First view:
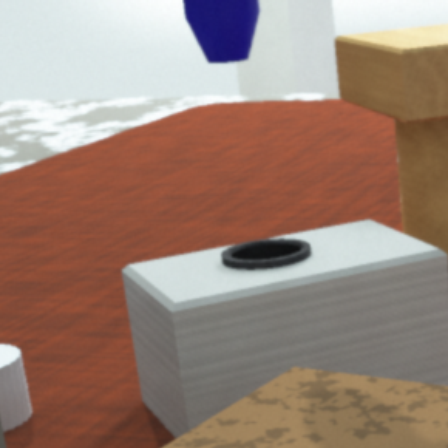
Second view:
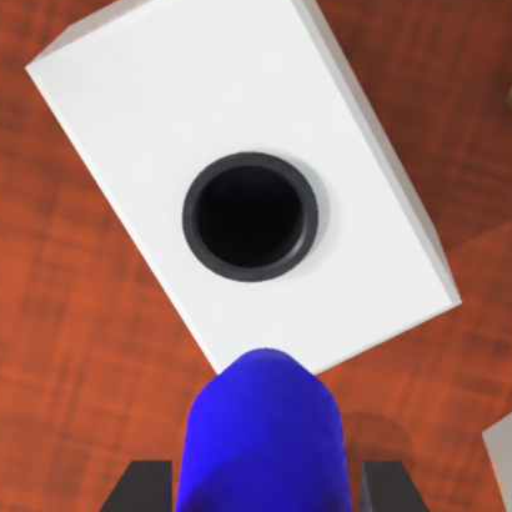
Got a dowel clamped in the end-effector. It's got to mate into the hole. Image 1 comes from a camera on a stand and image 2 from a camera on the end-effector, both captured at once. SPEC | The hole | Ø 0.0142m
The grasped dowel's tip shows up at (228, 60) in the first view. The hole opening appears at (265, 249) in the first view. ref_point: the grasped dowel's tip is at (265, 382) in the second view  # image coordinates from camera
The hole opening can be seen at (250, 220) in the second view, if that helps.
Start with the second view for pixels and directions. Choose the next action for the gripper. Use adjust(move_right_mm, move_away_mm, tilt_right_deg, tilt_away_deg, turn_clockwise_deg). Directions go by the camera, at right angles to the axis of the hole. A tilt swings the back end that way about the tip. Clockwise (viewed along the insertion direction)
adjust(-2.8, -2.3, -1, 0, 0)
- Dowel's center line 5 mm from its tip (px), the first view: (224, 33)
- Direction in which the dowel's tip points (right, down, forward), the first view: [0.07, 0.93, 0.36]
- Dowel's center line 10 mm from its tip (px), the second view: (264, 439)
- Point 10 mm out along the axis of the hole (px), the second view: (247, 249)
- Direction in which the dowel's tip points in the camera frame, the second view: [-0.08, -0.29, 0.95]
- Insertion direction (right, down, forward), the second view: [-0.07, -0.29, 0.96]
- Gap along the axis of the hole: 37.7 mm
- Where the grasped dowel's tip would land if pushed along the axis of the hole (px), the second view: (270, 237)
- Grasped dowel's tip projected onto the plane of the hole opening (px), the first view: (251, 254)
